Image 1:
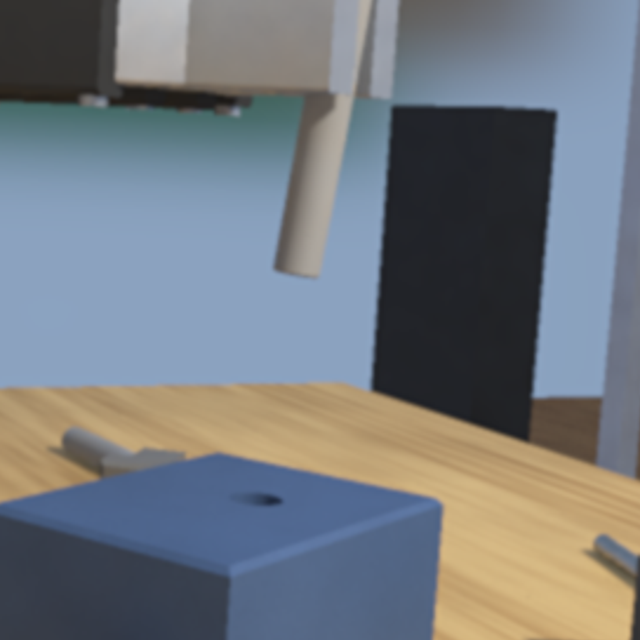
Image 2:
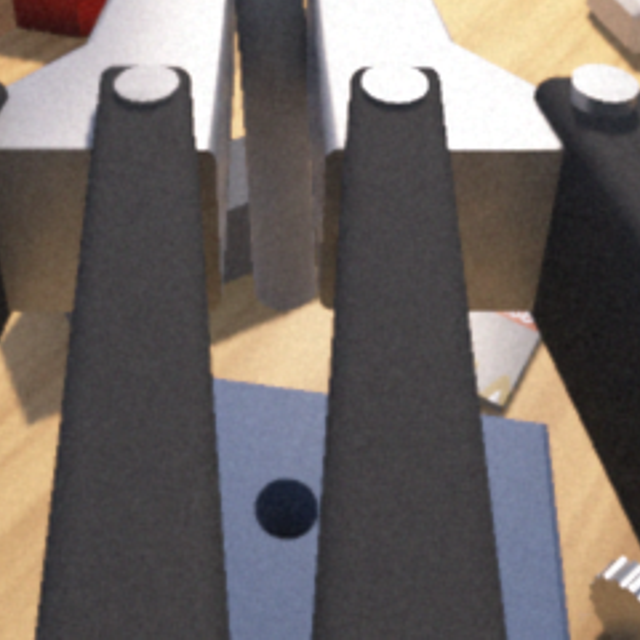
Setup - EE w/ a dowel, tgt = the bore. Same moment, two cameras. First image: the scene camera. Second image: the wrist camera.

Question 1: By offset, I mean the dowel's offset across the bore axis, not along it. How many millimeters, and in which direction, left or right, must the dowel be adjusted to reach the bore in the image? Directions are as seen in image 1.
4.0 mm, left
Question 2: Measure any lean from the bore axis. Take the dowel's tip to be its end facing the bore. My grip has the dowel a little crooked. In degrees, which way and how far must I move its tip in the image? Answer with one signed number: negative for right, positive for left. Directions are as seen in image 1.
-7°
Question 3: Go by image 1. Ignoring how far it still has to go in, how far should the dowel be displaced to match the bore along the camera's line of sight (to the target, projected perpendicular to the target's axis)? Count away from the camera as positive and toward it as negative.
+1.2 mm
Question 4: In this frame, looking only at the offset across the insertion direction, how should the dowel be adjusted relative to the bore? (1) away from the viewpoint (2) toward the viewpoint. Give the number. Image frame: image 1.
1
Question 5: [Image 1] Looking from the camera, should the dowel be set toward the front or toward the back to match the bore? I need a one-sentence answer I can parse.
It should be set toward the back.
